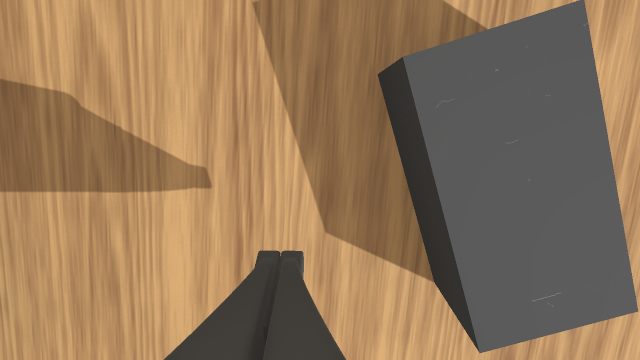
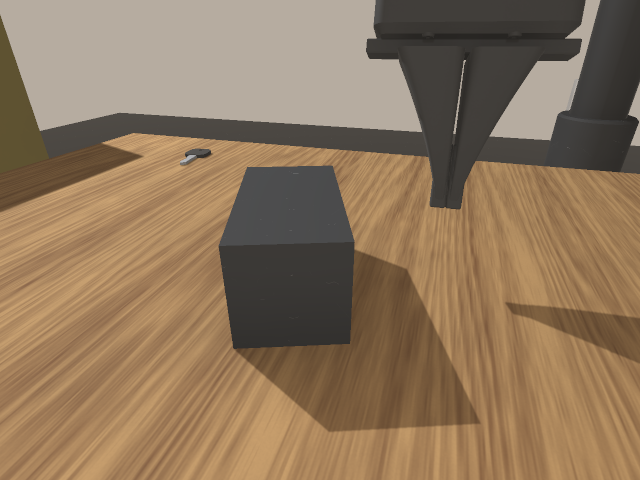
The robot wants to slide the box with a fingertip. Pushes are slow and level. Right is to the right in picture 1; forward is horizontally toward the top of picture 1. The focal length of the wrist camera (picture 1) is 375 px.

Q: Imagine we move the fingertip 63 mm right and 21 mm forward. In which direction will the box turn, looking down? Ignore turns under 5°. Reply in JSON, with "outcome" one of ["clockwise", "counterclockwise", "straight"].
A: {"outcome": "straight"}

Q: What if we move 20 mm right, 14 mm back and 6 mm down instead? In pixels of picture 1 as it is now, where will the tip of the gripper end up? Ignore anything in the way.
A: (343, 291)
